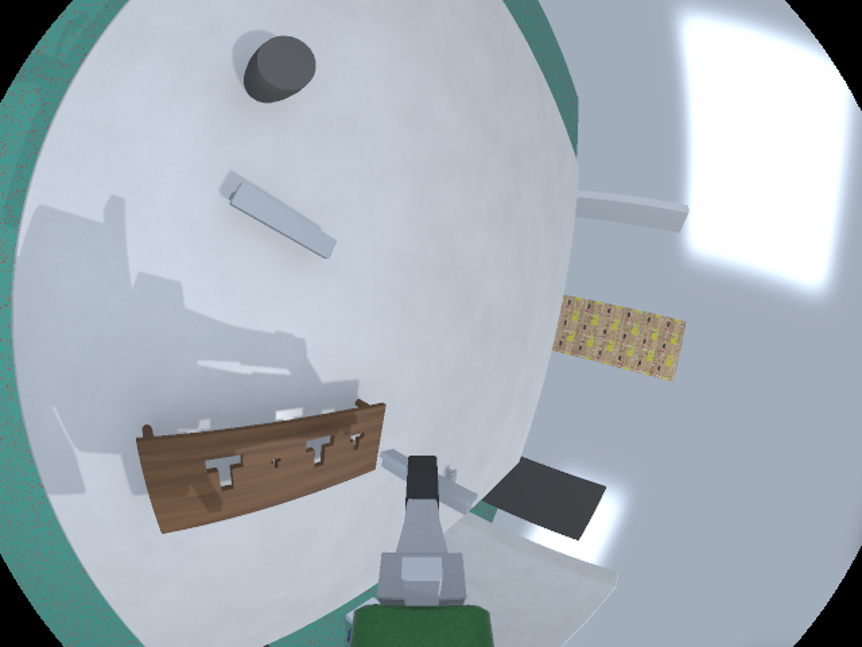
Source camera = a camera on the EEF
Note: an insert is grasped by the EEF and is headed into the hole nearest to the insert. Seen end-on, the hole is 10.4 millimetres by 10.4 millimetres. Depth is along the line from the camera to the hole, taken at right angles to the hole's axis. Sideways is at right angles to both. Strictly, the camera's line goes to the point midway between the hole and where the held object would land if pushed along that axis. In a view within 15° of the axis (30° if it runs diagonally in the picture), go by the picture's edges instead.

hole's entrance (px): [356, 442]
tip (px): [384, 457]
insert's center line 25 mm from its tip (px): [420, 479]
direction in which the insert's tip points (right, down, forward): [-0.79, -0.21, 0.57]
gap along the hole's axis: 0.020 m
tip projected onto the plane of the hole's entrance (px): [359, 441]
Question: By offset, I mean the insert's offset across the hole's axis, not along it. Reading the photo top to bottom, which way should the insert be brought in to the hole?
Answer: Toward the bottom
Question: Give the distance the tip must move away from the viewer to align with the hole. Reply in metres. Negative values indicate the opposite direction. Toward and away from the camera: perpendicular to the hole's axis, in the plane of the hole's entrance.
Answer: -0.002
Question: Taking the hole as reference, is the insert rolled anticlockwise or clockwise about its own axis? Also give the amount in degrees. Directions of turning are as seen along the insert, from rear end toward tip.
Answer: Can't tell exactly from this view: somewhere between 29° clockwise and 1° anticlockwise. A closer look or another angle would help.
